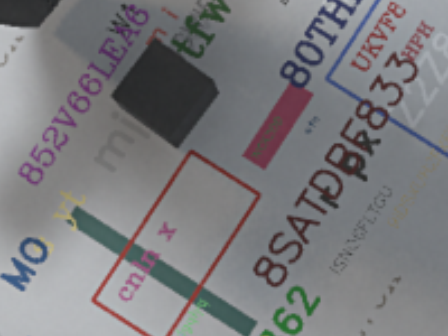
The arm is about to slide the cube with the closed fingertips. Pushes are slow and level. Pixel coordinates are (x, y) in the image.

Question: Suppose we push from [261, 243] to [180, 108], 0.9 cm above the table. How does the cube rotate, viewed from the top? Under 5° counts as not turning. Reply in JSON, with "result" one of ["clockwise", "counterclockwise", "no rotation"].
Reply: {"result": "no rotation"}
